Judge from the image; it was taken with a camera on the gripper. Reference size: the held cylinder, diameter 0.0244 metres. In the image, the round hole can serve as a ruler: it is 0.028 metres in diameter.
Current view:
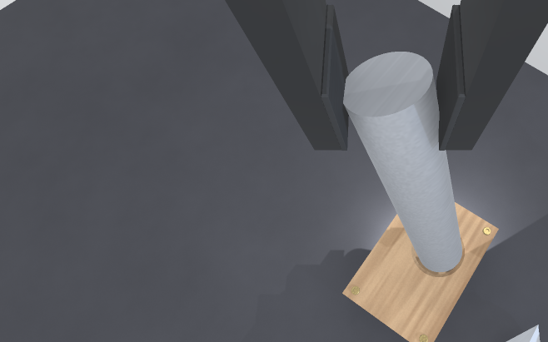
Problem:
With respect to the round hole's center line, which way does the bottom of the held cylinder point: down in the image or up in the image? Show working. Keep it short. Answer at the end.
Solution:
Bottom at (439,250)
50 mm back along its center line: (425,206)
If it were straight, that would be at (456,230)
The difference has a component of 25.2 px up in the image
At about 2.32 px/mm, that's 25.2 / 2.32 = 10.9 mm
Its top leans asin(10.9 / 50) = 13° that way, so its bottom points down in the image
=> down

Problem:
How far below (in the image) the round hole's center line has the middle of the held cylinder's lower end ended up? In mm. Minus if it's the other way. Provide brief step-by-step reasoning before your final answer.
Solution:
Bottom at (439,250), round hole at (437,249)
Gap along the axis ≈ 14.1 mm
Pushed straight in, it lands at (436,254)
Its miss has a component of 5.0 px down in the image
Scale that way ≈ 1.68 px/mm
Offset = 5.0 / 1.68 = 3.0 mm
=> 3.0

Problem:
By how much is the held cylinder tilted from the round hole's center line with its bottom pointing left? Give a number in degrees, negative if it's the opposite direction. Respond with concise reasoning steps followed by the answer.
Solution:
Bottom at (439,250)
50 mm back along its center line: (425,206)
If it were straight, that would be at (456,230)
The difference has a component of 28.9 px left
At about 2.4 px/mm, that's 28.9 / 2.4 = 12.0 mm
Its top leans asin(12.0 / 50) = 14° that way, so its bottom points right
=> -14
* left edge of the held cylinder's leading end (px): (418,252)
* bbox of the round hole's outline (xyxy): [414, 227, 461, 273]
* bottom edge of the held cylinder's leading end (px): (440,272)
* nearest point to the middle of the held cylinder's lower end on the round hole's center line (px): (441,245)
